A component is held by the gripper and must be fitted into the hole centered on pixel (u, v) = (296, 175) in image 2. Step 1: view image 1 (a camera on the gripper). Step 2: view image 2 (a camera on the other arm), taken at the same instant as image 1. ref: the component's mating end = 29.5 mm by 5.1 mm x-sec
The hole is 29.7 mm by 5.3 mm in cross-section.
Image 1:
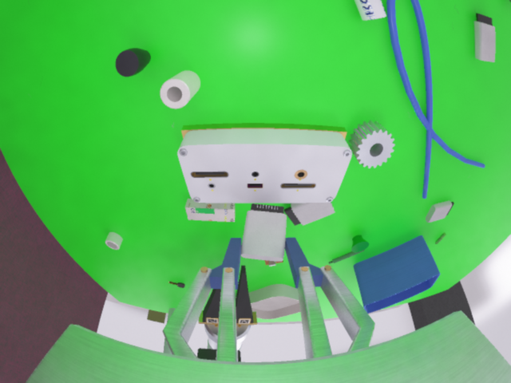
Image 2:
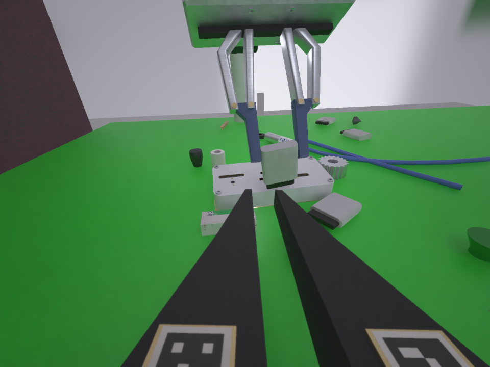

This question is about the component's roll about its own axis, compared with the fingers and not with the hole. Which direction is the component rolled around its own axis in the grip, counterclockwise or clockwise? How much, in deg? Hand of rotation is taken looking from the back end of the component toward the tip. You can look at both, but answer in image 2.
0 deg
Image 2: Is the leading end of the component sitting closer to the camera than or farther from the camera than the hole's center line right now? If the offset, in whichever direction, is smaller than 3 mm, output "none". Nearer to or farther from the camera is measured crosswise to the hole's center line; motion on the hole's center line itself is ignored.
closer
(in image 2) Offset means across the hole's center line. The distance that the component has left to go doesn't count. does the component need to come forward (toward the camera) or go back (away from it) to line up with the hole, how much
back, 29.3 mm
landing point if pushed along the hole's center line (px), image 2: (279, 188)
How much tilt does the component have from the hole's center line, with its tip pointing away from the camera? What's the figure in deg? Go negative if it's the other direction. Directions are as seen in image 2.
9
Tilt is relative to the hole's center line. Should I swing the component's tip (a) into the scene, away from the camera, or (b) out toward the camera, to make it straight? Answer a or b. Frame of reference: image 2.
b
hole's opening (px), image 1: (298, 185)
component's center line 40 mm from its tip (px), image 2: (279, 153)
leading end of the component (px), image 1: (267, 206)
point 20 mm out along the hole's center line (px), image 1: (302, 204)
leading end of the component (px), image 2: (280, 185)
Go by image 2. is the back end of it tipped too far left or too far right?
left
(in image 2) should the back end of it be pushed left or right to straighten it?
right
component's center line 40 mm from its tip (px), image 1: (263, 248)
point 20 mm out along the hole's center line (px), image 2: (298, 160)
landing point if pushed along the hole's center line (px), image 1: (267, 202)
